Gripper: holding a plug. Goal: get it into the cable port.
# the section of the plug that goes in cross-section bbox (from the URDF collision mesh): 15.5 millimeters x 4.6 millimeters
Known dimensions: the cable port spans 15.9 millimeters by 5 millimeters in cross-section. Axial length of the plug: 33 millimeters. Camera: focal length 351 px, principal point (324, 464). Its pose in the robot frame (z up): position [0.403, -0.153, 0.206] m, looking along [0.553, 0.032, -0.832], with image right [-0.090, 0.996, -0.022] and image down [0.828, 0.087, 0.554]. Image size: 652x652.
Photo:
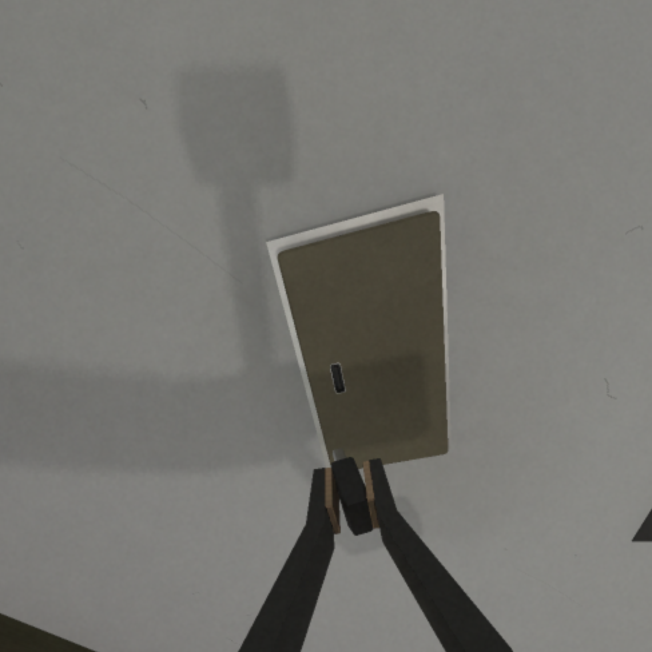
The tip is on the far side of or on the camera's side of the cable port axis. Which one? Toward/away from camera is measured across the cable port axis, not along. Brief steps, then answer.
Tip at (340, 463), cable port at (337, 378)
Gap along the axis ≈ 57.9 mm
Pushed straight in, it lands at (338, 406)
Its miss has a component of 27.4 px away from the camera
Scale that way ≈ 1.74 px/mm
Offset = 27.4 / 1.74 = 15.7 mm
=> far side

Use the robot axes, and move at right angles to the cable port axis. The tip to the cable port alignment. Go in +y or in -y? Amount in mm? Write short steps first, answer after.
Move right ≈ -0.1 mm, along [-0.14, 0.99, 0.00]
Move away from the camera ≈ -15.8 mm, along [0.99, 0.14, 0.00]
y: -0.1 × 0.99 + -15.8 × 0.14 = -2.3 mm
=> -y, 2.3 mm

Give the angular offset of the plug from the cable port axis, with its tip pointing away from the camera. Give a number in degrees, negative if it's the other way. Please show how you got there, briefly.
Tip at (340, 463)
30 mm back along its center line: (358, 513)
If it were straight, that would be at (342, 510)
The difference has a component of 4.3 px away from the camera
At about 2.16 px/mm, that's 4.3 / 2.16 = 2.0 mm
Its back end leans asin(2.0 / 30) = 4° that way, so its tip points towards the camera
=> -4

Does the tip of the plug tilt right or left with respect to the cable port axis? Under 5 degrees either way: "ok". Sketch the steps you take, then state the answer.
Tip at (340, 463)
30 mm back along its center line: (358, 513)
If it were straight, that would be at (342, 510)
The difference has a component of 16.2 px right
At about 2.85 px/mm, that's 16.2 / 2.85 = 5.7 mm
Its back end leans asin(5.7 / 30) = 11° that way, so its tip points left
=> left

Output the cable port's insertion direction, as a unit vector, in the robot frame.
[0.00, 0.00, -1.00]

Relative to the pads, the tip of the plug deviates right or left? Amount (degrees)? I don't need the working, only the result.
left, 10 degrees

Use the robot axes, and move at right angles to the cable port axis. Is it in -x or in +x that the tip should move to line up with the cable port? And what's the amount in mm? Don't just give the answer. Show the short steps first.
Move right ≈ -0.1 mm, along [-0.14, 0.99, 0.00]
Move away from the camera ≈ -15.8 mm, along [0.99, 0.14, 0.00]
x: -0.1 × -0.14 + -15.8 × 0.99 = -15.6 mm
=> -x, 15.6 mm

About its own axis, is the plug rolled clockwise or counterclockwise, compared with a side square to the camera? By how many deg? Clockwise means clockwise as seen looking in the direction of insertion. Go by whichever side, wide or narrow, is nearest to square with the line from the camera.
clockwise, 5 degrees

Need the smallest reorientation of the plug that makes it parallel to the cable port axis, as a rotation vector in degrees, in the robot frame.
[11, -2, 0]

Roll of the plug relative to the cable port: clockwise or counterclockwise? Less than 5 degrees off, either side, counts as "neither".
neither
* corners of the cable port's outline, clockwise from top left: (330, 365), (339, 363), (345, 391), (336, 393)
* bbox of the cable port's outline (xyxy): [330, 363, 345, 393]
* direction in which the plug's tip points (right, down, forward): [-0.17, -0.59, 0.79]
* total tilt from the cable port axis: 12 degrees
